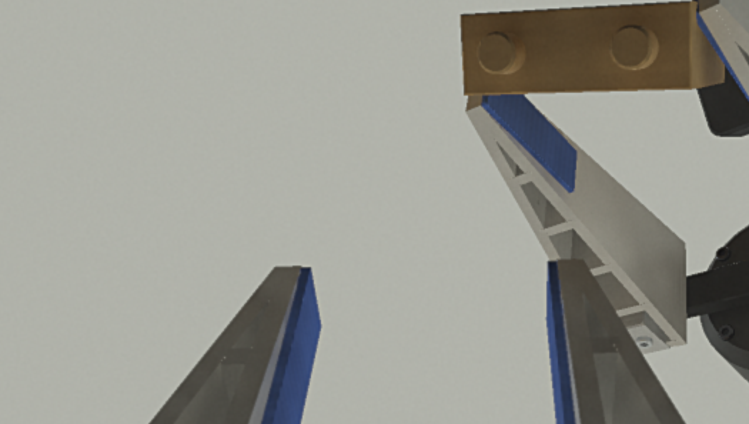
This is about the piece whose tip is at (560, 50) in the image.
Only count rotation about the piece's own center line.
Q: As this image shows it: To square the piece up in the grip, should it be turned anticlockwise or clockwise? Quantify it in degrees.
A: 19° anticlockwise
